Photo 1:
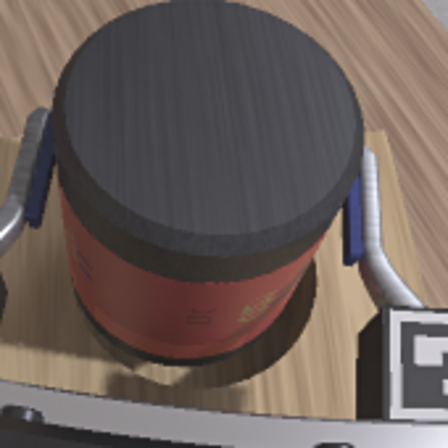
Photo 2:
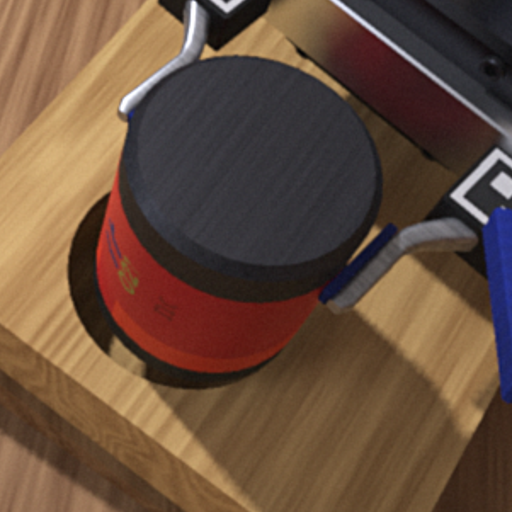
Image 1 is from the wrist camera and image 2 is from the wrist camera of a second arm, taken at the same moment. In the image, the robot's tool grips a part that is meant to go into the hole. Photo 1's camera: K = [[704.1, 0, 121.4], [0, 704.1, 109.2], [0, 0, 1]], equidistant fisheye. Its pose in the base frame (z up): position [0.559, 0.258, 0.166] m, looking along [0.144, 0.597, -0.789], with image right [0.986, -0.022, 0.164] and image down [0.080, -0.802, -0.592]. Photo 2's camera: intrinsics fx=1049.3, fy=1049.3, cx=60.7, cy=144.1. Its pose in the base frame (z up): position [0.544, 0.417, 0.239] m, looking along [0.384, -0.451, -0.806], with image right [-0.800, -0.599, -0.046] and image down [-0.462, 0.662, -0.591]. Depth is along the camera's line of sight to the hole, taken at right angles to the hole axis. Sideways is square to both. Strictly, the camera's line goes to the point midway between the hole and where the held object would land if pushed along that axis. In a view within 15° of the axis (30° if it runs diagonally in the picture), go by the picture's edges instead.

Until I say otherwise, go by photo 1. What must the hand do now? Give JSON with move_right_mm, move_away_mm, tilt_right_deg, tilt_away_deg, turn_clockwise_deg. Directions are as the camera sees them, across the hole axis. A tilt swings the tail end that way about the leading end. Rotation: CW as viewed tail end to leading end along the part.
{"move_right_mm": 3.4, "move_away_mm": 0.4, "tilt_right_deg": 0, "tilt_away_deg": 0, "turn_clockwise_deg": 0}
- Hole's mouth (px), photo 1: (196, 268)
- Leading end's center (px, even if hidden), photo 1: (180, 264)
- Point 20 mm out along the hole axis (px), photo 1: (207, 224)
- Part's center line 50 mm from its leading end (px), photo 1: (209, 121)
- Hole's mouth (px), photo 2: (184, 274)
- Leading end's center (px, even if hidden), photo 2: (196, 283)
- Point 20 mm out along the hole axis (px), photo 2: (202, 234)
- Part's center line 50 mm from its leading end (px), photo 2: (250, 168)
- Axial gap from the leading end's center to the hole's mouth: 1.2 mm
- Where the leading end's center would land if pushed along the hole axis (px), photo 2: (195, 285)
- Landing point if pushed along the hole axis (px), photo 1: (180, 266)
